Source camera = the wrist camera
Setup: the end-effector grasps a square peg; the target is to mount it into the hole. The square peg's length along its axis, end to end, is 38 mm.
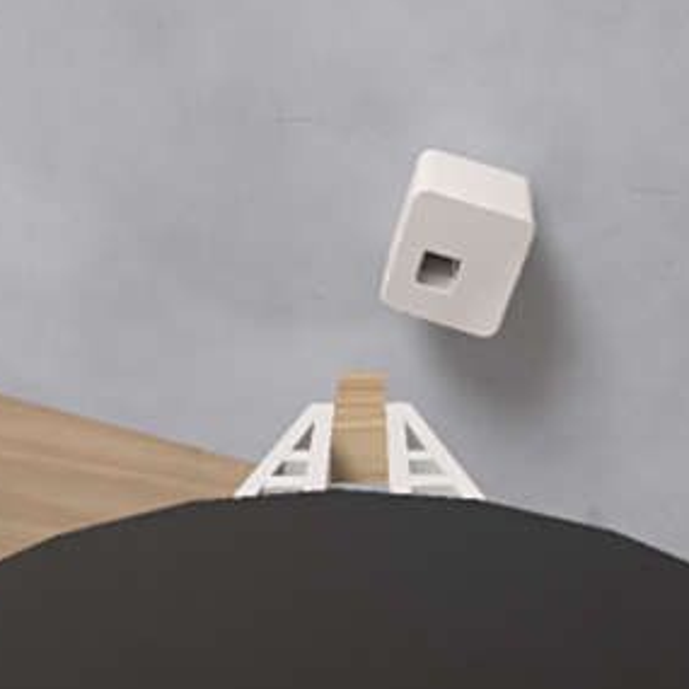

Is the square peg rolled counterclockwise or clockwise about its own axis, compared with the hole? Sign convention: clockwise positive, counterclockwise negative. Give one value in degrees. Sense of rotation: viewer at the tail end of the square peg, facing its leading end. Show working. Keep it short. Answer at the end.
Across its leading end, its midline runs from (340, 394) to (383, 394)
Matched to the hole, that would run from (341, 388) to (383, 400)
So it's rolled about 18° counterclockwise
=> -18

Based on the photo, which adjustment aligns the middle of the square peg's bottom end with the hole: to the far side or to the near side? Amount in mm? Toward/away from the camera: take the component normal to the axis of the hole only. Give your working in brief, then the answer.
Leading end at (362, 394), hole at (437, 272)
Gap along the axis ≈ 44.5 mm
Pushed straight in, it lands at (385, 281)
Its miss has a component of 17.6 px to the far side
Scale that way ≈ 4.16 px/mm
Offset = 17.6 / 4.16 = 4.2 mm
=> 4.2 mm to the near side

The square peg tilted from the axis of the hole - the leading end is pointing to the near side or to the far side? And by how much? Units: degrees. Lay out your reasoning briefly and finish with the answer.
Leading end at (362, 394)
30 mm back along its center line: (360, 439)
If it were straight, that would be at (338, 506)
The difference has a component of 61.2 px to the near side
At about 5.62 px/mm, that's 61.2 / 5.62 = 10.9 mm
Its tail end leans asin(10.9 / 30) = 21° that way, so its leading end points to the far side
=> 21 deg to the far side
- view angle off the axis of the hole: 26 deg
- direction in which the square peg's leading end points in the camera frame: [0.01, -0.03, 1.00]
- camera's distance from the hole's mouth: 20.9 cm
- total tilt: 22 deg
